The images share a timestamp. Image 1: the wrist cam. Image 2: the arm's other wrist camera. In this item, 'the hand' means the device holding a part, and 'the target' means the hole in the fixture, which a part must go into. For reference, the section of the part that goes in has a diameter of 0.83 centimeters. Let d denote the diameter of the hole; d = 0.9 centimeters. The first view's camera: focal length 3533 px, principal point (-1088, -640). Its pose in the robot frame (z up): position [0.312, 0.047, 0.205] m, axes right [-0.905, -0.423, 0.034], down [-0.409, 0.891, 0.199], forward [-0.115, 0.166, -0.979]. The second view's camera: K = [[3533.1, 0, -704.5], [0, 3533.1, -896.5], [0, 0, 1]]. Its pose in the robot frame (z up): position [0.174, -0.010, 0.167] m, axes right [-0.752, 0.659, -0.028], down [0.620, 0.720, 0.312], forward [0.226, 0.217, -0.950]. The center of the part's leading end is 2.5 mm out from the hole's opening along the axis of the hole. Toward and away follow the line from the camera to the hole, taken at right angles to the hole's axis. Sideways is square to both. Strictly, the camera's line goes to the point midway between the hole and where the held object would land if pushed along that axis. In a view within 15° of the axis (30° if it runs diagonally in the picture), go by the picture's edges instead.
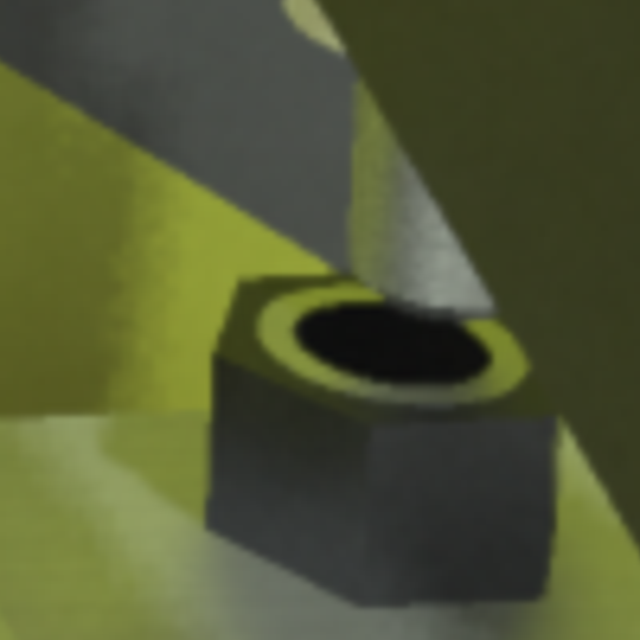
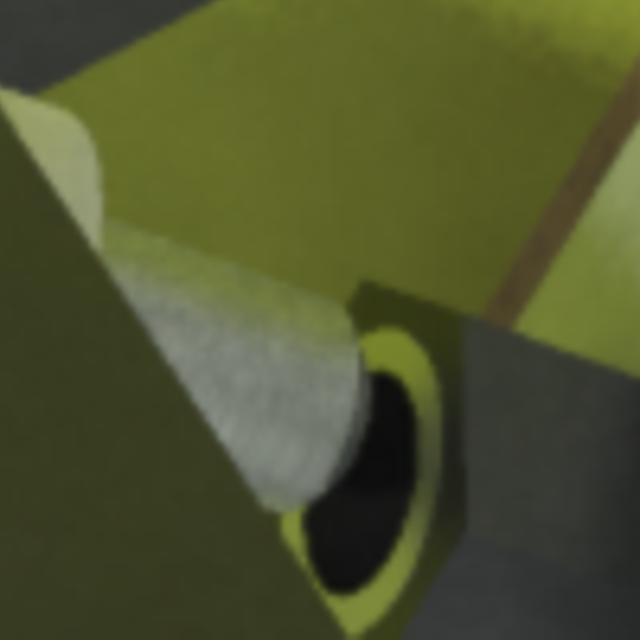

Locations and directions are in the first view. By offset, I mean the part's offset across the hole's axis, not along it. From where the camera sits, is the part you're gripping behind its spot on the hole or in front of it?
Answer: Behind

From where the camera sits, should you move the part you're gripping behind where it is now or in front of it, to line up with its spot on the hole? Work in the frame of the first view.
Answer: In front

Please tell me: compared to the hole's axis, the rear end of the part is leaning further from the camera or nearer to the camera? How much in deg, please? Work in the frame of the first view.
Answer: 0.0°
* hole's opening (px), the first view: (391, 344)
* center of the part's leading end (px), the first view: (439, 293)
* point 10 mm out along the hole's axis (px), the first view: (401, 151)
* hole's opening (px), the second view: (360, 482)
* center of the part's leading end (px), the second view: (331, 414)
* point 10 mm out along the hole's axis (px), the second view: (133, 400)
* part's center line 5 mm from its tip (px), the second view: (217, 373)
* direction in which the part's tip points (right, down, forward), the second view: [0.93, 0.36, 0.09]
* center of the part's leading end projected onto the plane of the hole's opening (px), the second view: (386, 434)
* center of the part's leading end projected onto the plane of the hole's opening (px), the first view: (436, 340)
